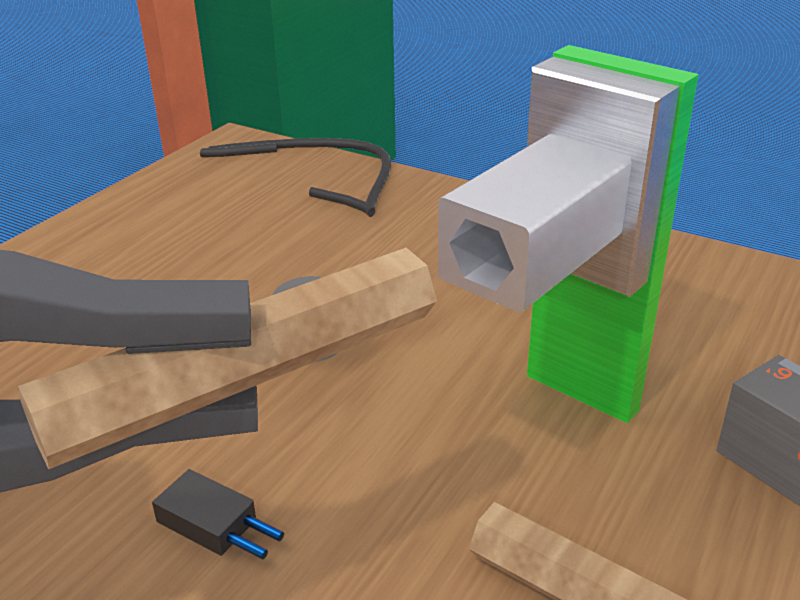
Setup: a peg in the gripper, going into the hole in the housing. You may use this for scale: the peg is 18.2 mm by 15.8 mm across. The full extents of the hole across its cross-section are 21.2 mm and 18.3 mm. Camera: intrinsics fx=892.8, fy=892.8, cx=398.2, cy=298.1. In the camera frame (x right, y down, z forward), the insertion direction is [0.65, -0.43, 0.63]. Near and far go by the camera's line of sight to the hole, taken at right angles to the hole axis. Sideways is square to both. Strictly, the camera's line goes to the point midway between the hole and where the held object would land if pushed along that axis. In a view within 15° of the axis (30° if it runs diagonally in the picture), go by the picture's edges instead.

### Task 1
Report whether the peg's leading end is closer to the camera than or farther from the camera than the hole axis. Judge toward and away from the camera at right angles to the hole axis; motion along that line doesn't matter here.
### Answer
farther
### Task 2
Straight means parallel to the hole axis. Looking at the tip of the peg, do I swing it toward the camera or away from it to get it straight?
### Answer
Away
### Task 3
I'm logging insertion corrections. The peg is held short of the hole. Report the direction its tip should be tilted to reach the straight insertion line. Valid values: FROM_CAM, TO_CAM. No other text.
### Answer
FROM_CAM
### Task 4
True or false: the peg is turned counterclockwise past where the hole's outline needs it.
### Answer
False
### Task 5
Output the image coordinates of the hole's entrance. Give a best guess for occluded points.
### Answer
(480, 255)
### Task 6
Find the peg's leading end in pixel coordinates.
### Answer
(415, 282)
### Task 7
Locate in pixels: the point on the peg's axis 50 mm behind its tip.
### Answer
(231, 352)
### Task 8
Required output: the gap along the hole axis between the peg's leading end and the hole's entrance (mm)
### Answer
23.4 mm
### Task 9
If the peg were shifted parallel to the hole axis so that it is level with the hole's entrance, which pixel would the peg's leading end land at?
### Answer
(471, 245)
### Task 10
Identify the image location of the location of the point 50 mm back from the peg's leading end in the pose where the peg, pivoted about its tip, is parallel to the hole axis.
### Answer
(267, 381)
